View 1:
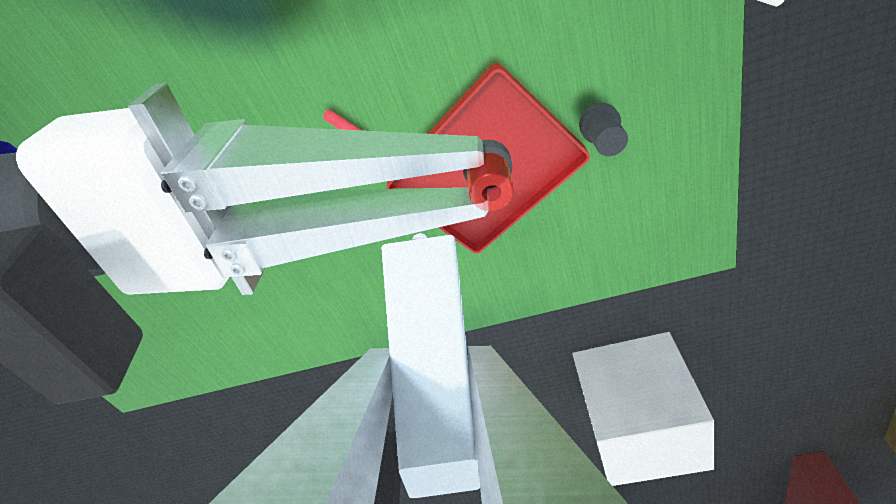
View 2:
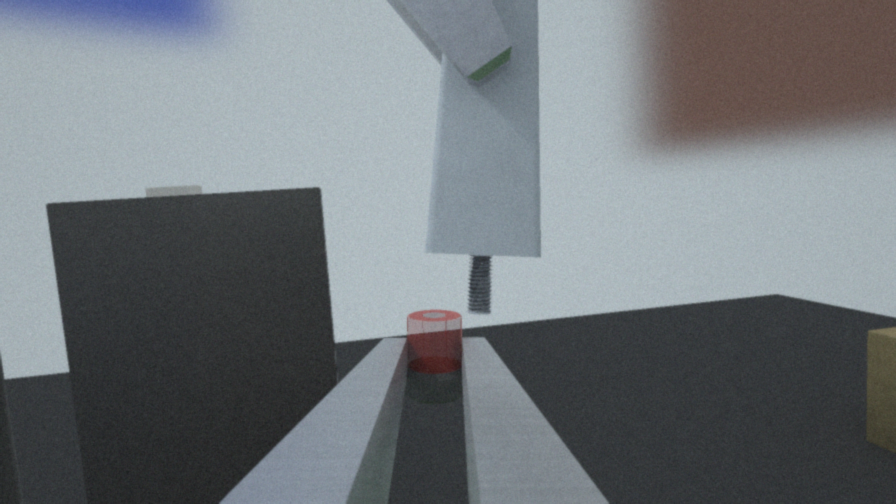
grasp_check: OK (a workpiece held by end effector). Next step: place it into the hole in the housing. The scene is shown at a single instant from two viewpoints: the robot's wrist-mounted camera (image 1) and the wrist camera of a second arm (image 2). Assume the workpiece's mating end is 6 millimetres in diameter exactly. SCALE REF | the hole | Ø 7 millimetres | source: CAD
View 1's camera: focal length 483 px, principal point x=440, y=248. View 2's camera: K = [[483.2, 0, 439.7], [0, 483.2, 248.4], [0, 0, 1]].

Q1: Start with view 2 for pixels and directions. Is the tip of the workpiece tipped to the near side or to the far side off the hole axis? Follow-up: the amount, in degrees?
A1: 4 degrees to the near side
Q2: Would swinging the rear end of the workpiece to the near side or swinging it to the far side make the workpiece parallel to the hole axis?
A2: Near side
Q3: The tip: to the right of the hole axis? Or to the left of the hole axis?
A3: Right
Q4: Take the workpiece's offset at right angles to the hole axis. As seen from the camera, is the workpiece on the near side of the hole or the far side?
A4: near
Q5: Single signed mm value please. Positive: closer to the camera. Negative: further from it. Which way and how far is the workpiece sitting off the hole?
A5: 28.1
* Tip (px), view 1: x=420, y=239
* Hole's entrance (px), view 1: x=491, y=193
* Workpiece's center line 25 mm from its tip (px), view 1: x=424, y=288
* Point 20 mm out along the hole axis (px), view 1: x=497, y=227
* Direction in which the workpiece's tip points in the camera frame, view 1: [-0.09, -0.68, 0.73]
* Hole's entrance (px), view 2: x=434, y=315
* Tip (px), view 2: x=478, y=312
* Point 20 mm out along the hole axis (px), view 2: x=433, y=248
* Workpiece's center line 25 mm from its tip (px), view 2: x=483, y=207
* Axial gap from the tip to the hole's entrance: 7.0 mm
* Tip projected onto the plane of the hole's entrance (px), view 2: x=478, y=341
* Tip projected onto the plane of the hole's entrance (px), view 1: x=420, y=227
